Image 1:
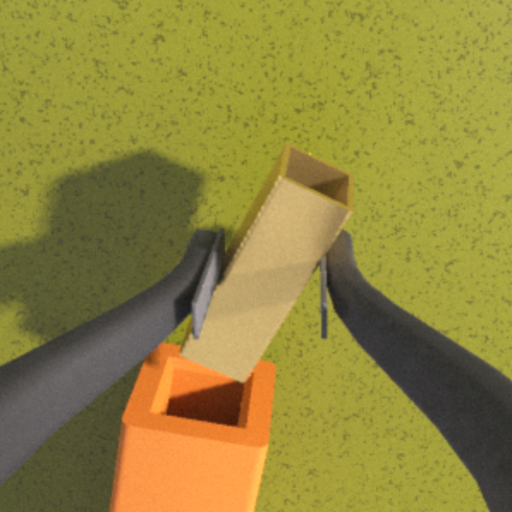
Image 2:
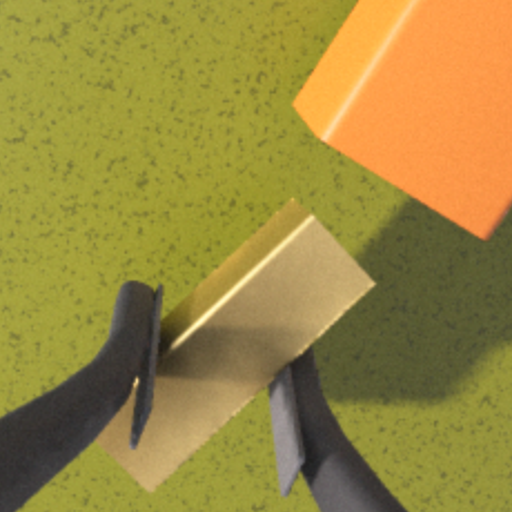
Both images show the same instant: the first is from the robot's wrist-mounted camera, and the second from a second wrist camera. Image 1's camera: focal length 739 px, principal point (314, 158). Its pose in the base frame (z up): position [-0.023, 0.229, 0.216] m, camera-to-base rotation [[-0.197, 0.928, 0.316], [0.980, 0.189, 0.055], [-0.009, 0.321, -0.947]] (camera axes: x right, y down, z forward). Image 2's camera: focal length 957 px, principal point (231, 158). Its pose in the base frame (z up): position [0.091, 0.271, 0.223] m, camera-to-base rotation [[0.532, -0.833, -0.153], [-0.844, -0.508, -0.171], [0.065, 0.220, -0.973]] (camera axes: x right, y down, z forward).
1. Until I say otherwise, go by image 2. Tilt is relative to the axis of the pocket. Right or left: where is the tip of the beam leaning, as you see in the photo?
right
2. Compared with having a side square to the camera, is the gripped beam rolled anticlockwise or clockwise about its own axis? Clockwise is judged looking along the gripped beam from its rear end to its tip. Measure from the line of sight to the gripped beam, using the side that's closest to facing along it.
clockwise
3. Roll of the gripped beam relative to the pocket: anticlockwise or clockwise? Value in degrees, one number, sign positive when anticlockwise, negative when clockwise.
0
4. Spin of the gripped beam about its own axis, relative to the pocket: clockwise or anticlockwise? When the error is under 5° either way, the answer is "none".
none
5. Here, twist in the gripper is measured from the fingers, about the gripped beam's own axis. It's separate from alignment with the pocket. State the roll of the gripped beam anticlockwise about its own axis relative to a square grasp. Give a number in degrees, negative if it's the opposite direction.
-3
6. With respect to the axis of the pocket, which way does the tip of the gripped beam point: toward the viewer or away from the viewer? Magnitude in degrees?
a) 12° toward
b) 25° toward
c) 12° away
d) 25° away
c
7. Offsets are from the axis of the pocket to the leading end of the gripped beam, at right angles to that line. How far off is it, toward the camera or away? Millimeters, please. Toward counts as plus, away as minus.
+2.5 mm
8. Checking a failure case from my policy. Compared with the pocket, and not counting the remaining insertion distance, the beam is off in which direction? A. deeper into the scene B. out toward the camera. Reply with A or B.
B
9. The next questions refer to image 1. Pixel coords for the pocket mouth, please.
(205, 390)
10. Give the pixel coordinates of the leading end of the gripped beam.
(218, 345)
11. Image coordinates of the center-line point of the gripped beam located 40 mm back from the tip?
(304, 199)
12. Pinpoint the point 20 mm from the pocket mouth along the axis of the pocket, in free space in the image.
(219, 312)
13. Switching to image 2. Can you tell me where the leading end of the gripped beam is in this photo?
(332, 239)
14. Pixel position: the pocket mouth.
(383, 167)
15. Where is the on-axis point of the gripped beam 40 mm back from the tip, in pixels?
(143, 415)
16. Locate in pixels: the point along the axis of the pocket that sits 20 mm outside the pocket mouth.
(313, 272)
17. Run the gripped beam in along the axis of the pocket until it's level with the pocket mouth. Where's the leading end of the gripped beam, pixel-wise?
(380, 167)
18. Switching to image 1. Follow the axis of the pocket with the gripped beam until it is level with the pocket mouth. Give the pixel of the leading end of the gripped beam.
(208, 398)
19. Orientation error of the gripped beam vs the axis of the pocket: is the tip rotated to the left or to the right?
left
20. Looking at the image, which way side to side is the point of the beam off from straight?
Left
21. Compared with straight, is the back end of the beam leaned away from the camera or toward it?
Toward the camera
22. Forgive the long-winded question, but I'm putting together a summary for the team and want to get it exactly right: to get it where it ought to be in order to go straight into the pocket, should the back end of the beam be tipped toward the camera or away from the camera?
Away
